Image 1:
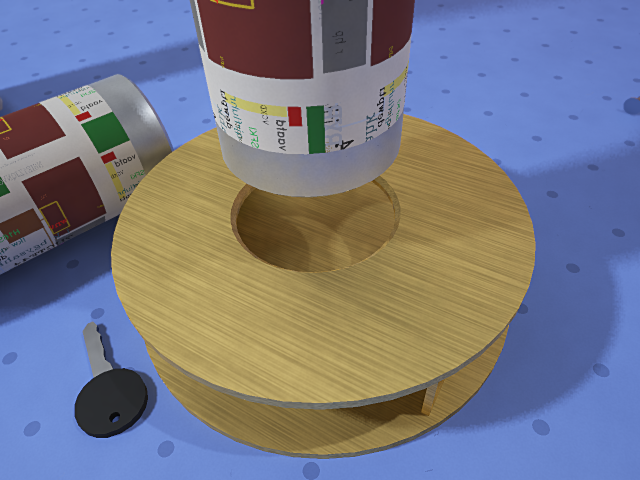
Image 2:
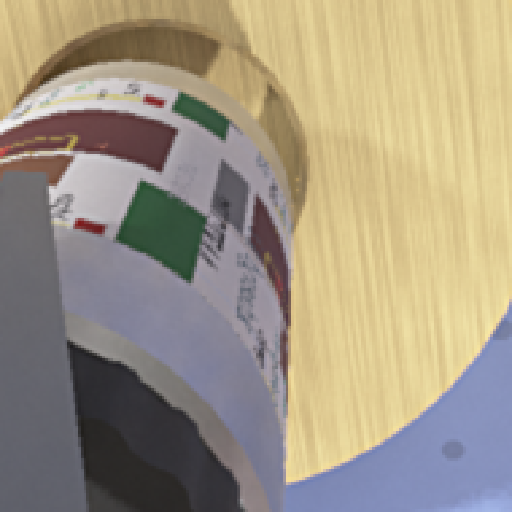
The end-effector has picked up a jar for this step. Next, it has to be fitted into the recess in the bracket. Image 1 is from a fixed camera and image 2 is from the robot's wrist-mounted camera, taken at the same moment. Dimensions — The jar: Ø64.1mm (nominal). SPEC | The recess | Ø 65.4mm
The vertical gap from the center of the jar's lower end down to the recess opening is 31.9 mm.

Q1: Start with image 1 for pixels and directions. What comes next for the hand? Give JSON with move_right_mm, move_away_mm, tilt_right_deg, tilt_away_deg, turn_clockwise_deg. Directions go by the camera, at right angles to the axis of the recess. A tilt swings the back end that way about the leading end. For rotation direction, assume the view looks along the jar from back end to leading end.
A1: {"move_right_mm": 0.3, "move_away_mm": 0.2, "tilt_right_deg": 0, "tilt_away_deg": 0, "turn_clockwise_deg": 0}
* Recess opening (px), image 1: (315, 208)
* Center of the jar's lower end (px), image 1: (310, 143)
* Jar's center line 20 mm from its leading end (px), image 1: (308, 93)
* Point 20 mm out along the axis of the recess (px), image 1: (313, 169)
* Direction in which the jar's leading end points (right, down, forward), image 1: [0.04, 0.71, 0.71]
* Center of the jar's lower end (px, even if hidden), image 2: (130, 217)
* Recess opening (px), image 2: (151, 173)
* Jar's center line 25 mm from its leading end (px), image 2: (112, 260)
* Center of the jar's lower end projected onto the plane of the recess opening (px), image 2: (149, 173)
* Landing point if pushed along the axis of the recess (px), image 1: (314, 208)
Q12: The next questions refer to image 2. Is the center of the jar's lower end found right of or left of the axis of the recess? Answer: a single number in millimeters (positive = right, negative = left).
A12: -0.4
